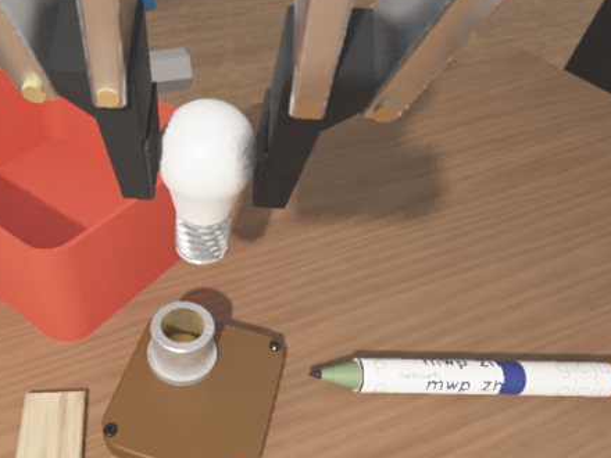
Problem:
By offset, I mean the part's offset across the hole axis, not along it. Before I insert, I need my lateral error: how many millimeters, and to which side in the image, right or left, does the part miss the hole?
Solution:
5 mm, right

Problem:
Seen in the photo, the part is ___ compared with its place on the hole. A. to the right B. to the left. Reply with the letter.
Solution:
A

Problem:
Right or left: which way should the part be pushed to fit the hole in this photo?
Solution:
It should be pushed to the left.

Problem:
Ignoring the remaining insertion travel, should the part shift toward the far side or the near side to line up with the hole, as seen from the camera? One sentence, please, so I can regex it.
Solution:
It should shift toward the far side.

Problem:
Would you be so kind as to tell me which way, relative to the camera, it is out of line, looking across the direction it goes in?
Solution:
Toward the camera

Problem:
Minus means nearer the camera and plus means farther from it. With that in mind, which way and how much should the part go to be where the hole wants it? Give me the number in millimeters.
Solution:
+1 mm
